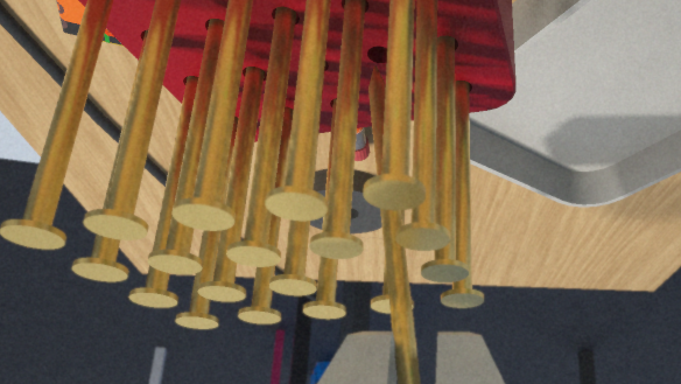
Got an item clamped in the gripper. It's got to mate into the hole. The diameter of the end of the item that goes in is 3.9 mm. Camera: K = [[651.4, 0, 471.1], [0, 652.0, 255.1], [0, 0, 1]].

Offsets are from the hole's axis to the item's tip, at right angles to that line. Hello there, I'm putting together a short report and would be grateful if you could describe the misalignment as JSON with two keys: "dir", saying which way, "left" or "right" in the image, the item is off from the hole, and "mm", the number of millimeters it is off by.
{"dir": "left", "mm": 0.8}
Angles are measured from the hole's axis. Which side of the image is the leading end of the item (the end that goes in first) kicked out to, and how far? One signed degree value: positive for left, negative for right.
7°
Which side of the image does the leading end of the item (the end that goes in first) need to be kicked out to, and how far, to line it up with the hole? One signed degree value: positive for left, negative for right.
-7°
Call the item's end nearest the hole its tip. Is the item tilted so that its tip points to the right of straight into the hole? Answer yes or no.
no
